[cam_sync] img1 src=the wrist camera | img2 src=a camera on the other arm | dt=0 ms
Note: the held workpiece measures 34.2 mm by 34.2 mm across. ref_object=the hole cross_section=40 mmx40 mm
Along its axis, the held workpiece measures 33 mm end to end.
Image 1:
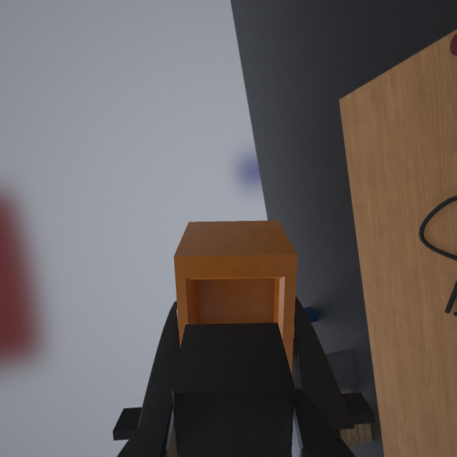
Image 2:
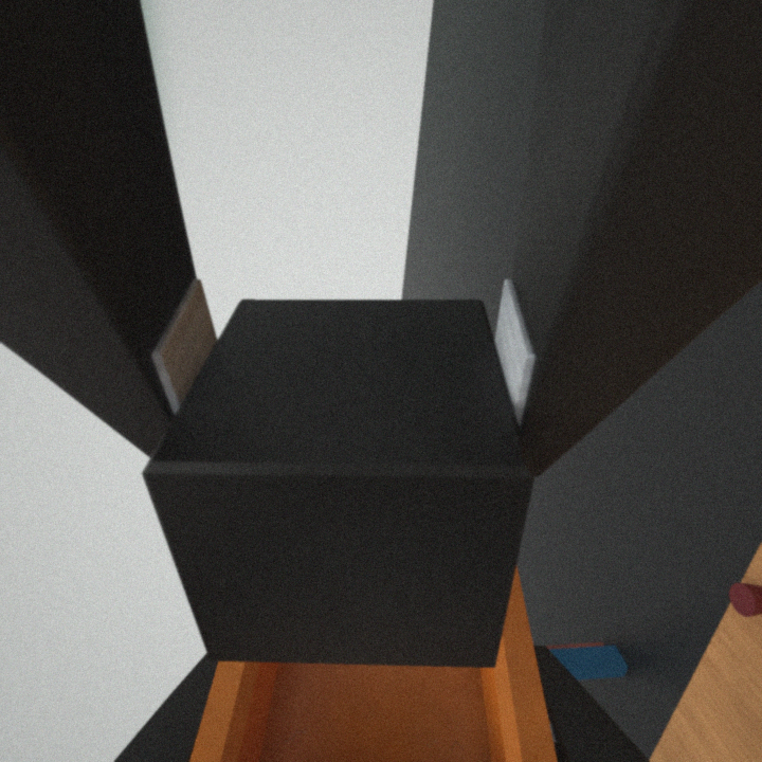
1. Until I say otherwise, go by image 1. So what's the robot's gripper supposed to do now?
It's lined up and straight, so push it straight in.
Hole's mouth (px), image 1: [235, 320]
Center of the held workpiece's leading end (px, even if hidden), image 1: [232, 360]
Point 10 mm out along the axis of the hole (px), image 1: [236, 333]
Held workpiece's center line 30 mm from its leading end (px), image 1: [233, 429]
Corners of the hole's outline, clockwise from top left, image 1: [190, 281], [280, 280], [277, 356], [194, 357]
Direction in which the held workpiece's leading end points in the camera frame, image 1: [0.00, -0.29, 0.96]
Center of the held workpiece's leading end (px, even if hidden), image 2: [360, 550]
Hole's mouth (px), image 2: [376, 635]
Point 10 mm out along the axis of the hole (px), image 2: [375, 601]
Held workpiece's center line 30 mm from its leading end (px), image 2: [351, 381]
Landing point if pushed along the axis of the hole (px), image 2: [365, 644]
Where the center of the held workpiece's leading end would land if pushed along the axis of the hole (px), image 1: [231, 323]
